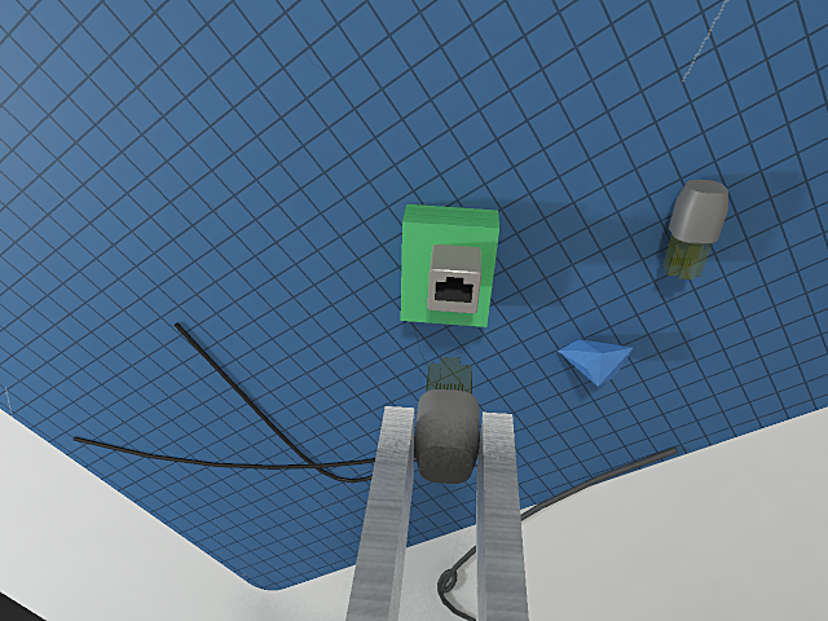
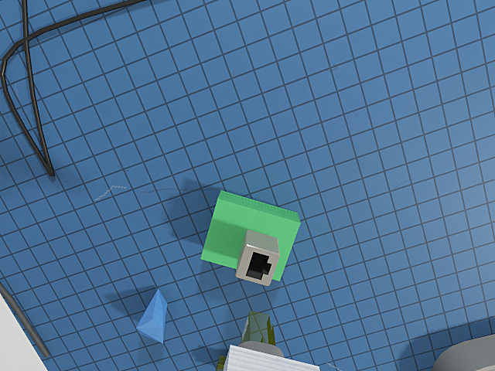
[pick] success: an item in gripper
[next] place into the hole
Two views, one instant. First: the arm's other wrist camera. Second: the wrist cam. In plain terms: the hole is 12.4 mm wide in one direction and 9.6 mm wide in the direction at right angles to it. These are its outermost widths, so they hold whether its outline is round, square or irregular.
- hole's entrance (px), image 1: (453, 292)
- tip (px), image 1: (450, 373)
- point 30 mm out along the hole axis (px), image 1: (450, 349)
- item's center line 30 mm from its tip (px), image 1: (446, 456)
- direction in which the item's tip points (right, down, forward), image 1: [0.07, -0.52, 0.85]
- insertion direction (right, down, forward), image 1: [0.07, -0.56, 0.83]
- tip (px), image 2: (254, 326)
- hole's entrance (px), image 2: (257, 266)
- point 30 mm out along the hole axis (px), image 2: (256, 307)
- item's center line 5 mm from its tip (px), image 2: (255, 337)
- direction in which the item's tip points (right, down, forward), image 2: [-0.02, -0.26, 0.96]
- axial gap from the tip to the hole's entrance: 40.1 mm
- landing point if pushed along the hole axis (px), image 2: (256, 266)
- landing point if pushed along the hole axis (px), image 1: (454, 293)
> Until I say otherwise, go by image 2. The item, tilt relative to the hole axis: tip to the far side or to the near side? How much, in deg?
near side, 1°
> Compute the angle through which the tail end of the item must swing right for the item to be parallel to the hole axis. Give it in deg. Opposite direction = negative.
-3
